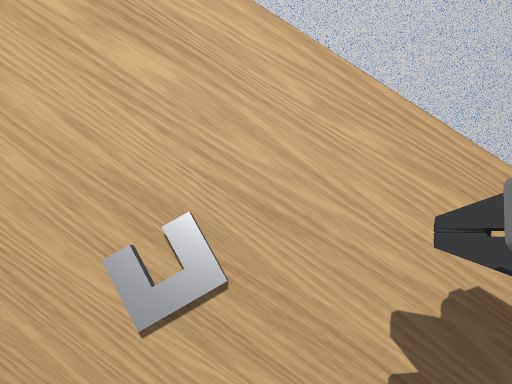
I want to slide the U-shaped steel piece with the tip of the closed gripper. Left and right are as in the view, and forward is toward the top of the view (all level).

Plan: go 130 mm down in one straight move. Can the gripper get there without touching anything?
Yes.
